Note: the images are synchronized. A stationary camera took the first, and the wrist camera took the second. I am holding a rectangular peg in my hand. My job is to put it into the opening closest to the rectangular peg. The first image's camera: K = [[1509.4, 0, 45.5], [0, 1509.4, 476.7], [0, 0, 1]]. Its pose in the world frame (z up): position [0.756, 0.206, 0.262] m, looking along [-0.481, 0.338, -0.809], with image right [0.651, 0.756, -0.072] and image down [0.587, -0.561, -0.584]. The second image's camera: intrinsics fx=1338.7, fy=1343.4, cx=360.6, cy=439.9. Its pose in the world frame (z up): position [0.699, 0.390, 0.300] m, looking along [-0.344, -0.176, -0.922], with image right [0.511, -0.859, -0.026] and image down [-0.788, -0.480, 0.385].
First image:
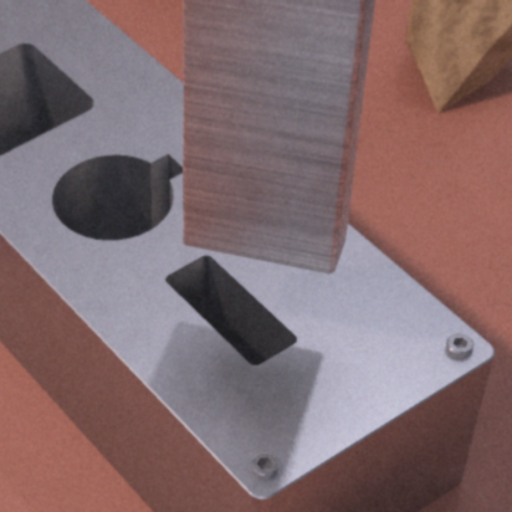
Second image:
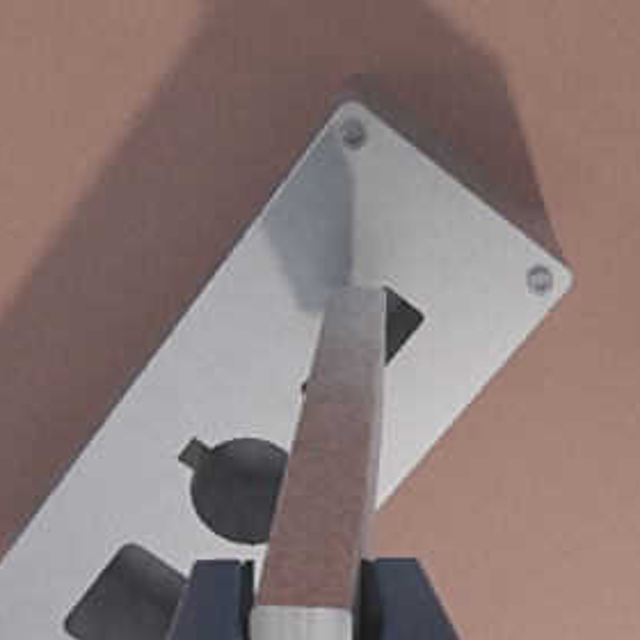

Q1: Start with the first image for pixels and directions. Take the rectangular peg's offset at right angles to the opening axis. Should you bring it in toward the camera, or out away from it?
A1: Out away from it
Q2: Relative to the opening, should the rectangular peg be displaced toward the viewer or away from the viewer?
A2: Away from the viewer
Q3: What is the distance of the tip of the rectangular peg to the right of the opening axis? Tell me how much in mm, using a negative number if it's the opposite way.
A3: 5.7
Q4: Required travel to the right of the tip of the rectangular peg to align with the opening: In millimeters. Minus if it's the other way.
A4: -5.7
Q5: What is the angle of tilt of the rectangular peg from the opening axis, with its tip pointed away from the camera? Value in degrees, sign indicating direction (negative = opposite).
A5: -1.3
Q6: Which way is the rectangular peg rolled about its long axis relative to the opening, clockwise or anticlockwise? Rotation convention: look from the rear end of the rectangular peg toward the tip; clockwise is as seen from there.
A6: anticlockwise
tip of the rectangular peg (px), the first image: x=263, y=239
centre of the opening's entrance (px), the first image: x=230, y=308
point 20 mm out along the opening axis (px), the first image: x=233, y=235
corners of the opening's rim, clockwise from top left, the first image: x=162, y=278, x=207, y=253, x=300, y=340, x=254, y=367
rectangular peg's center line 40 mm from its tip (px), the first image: x=275, y=60
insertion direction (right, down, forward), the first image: [0.07, 0.58, 0.81]
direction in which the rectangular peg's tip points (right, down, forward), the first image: [0.07, 0.60, 0.80]
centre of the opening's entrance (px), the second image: x=361, y=354
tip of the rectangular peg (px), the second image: x=356, y=360
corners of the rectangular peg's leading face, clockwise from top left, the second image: x=329, y=286, x=386, y=287, x=382, y=430, x=327, y=428
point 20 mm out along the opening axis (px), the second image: x=358, y=388
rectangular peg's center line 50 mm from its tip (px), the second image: x=339, y=468
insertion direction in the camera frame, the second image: [0.03, -0.39, 0.92]
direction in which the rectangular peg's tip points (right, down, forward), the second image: [0.05, -0.39, 0.92]
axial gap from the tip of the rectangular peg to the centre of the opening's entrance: 19.9 mm
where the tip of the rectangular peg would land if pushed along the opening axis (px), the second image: x=359, y=327
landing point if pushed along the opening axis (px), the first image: x=259, y=312
